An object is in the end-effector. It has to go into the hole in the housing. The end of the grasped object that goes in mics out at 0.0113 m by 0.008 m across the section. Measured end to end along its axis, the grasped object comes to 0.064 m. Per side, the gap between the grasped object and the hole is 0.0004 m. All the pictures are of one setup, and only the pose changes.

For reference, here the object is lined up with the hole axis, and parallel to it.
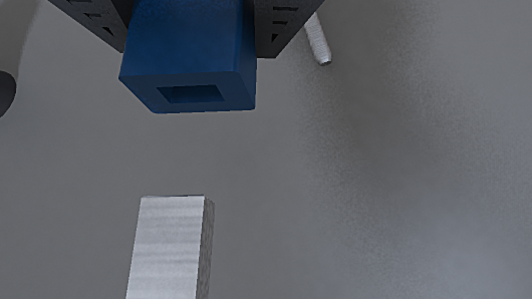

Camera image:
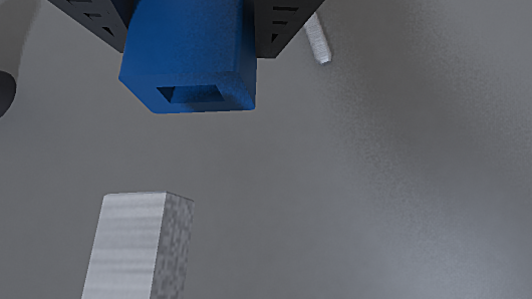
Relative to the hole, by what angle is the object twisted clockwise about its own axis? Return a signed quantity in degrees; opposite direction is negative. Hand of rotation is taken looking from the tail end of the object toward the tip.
-15
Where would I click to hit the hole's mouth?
[191, 94]
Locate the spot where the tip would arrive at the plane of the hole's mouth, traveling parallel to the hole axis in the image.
[169, 67]

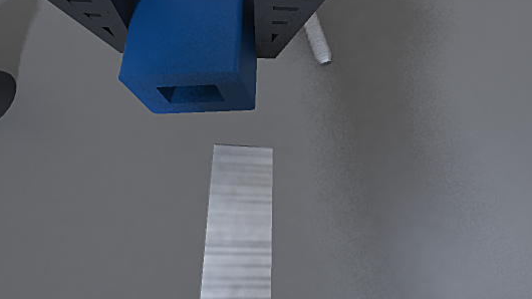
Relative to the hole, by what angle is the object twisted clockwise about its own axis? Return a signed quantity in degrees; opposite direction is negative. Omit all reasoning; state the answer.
18
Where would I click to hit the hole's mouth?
[191, 94]
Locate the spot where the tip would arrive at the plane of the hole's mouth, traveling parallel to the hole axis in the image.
[244, 99]
